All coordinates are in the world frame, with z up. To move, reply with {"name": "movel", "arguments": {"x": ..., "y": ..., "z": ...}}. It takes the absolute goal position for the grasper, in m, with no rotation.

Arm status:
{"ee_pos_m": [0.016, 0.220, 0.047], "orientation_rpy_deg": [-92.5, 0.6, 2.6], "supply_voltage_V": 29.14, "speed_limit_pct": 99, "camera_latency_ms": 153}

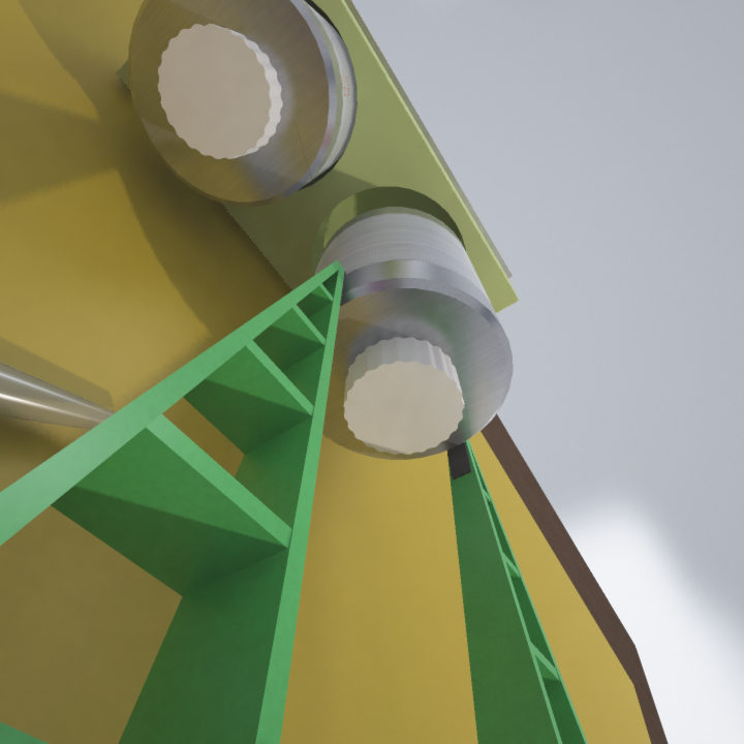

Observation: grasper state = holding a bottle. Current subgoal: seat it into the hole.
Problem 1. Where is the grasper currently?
[0.016, 0.220, 0.047]
